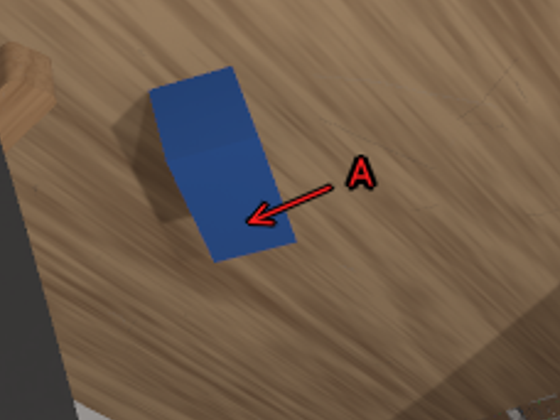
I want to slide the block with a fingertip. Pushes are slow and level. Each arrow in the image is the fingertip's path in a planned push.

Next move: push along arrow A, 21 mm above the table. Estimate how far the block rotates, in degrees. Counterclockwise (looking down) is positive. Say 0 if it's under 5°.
-33
